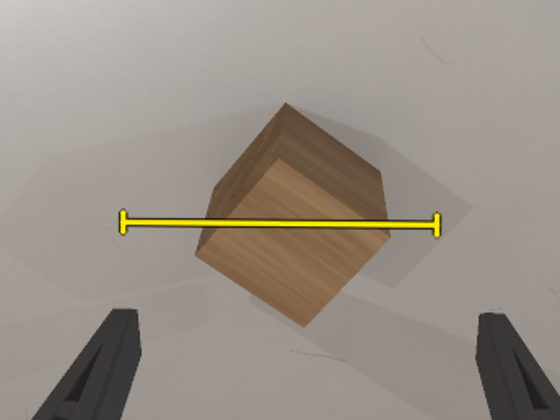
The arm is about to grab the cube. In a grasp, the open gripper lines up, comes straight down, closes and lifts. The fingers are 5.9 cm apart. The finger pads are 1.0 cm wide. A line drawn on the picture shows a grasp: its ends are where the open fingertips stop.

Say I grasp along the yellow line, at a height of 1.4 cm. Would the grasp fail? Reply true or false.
false
